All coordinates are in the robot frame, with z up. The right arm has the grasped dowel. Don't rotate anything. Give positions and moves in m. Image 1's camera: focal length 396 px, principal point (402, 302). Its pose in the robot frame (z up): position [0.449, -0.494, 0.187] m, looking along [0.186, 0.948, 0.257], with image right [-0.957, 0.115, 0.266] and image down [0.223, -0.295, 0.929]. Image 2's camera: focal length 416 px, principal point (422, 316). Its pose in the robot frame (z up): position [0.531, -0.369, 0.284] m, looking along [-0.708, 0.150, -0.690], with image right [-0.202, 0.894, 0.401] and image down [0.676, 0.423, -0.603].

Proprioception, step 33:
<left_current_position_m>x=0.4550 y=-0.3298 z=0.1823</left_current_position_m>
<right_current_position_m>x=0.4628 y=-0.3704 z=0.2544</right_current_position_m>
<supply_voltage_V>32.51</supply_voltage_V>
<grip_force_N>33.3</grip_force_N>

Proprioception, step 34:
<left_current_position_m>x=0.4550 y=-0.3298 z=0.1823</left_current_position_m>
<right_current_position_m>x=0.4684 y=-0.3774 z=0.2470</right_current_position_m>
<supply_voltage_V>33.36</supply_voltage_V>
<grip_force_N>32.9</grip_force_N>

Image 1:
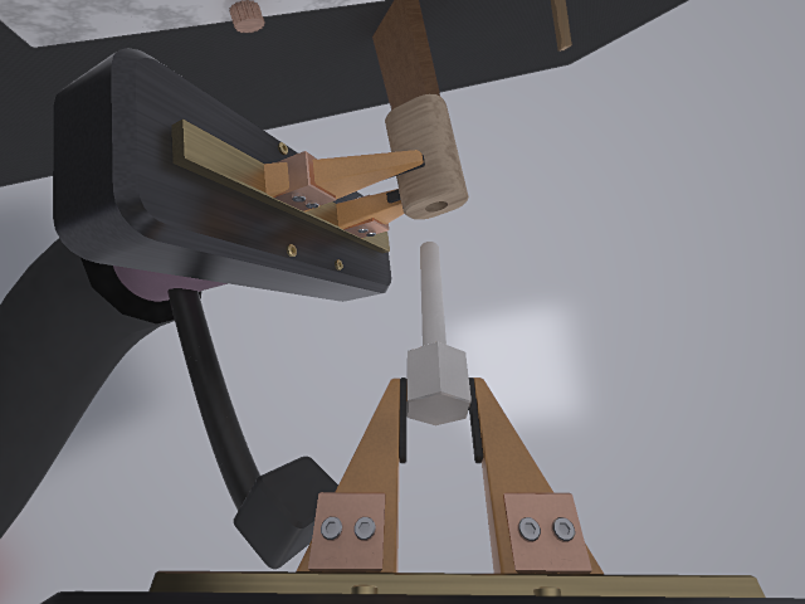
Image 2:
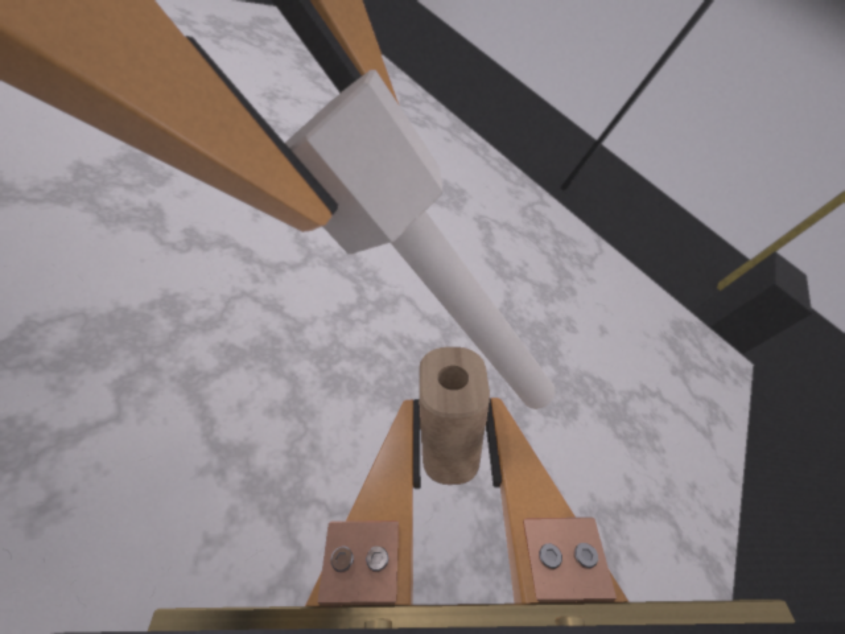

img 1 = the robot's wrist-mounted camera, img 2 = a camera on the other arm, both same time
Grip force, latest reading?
32.9 N

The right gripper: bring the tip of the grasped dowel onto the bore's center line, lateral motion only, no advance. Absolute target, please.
x=0.4602 y=-0.3976 z=0.2373

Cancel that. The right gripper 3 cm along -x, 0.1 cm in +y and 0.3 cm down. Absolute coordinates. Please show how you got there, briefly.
Now at x=0.4684 y=-0.3774 z=0.2470
Move by x=-0.0300 y=0.0010 z=-0.0030
x: 0.4684 - 0.0300 = 0.4384
y: -0.3774 + 0.0010 = -0.3764
z: 0.2470 - 0.0030 = 0.2440
Answer: x=0.4384 y=-0.3764 z=0.2440
